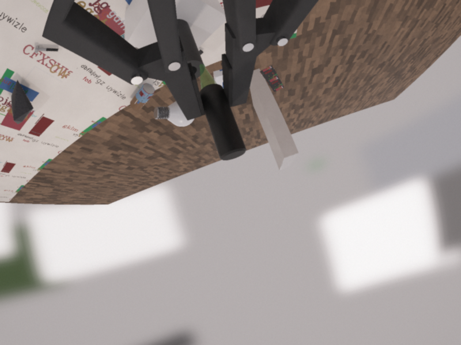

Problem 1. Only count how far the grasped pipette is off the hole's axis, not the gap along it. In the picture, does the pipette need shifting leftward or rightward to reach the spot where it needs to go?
It needs shifting leftward.
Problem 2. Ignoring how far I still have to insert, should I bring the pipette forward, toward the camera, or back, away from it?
I should bring it back.
